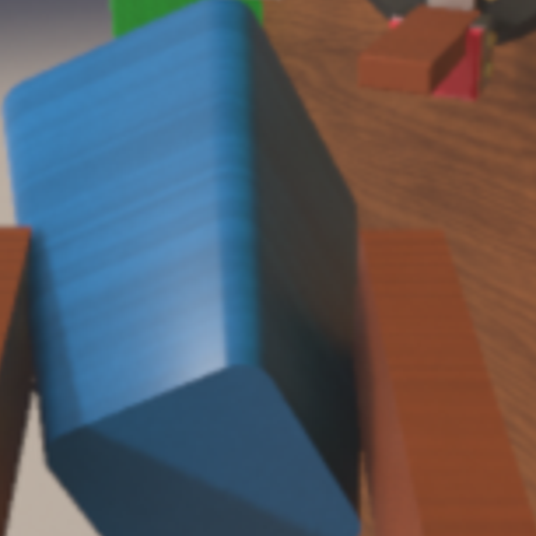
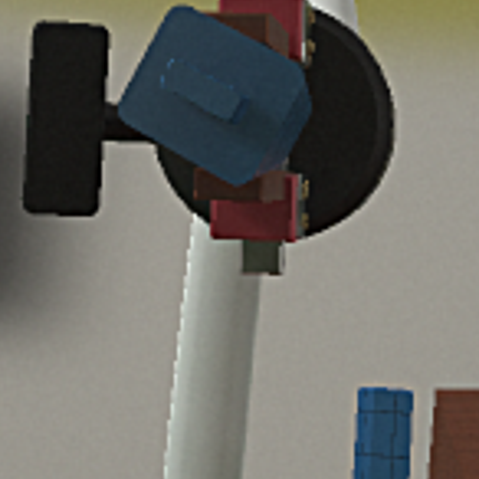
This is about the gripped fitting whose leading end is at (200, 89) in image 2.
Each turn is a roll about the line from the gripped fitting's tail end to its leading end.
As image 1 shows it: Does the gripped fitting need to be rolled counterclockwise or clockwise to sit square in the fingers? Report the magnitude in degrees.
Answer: 27° clockwise
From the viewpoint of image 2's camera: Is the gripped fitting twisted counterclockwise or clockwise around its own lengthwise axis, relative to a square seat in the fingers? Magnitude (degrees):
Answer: 27° clockwise
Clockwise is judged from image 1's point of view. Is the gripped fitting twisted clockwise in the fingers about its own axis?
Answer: no
